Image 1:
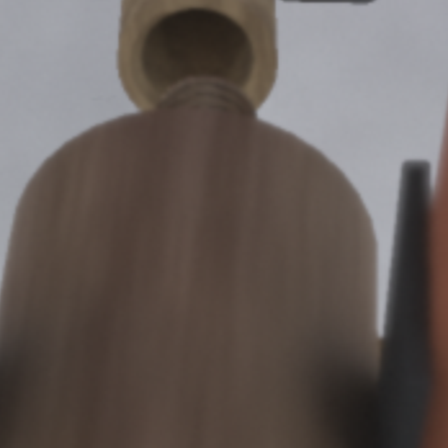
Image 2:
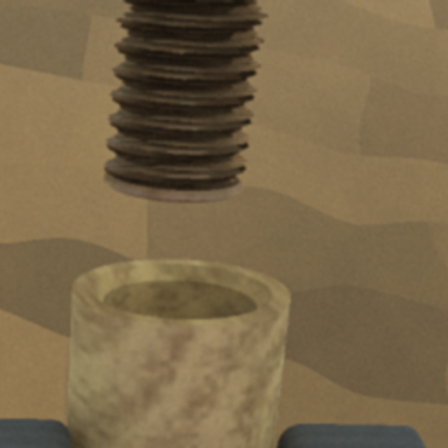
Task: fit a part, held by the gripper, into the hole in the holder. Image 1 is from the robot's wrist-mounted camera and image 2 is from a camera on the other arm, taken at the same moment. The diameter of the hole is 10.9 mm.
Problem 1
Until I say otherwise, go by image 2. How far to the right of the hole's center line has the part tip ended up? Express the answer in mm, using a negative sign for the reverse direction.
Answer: -1.1

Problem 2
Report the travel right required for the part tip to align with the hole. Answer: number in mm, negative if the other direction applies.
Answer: 1.1

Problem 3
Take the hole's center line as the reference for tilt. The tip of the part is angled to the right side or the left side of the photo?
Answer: It is angled to the left side.

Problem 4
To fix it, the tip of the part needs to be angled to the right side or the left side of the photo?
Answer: It needs to be angled to the right side.

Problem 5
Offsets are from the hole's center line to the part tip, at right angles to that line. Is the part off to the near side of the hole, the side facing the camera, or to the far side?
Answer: far
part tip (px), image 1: (206, 119)
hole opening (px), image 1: (197, 64)
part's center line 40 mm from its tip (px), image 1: (179, 431)
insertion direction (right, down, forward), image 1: [-0.01, -0.76, 0.65]
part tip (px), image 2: (172, 187)
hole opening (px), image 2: (180, 290)
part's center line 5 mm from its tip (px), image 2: (180, 113)
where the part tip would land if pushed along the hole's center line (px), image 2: (165, 285)
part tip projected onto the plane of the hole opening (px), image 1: (206, 75)

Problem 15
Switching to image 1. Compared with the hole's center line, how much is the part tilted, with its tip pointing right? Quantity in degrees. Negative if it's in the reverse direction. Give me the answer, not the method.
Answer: 3
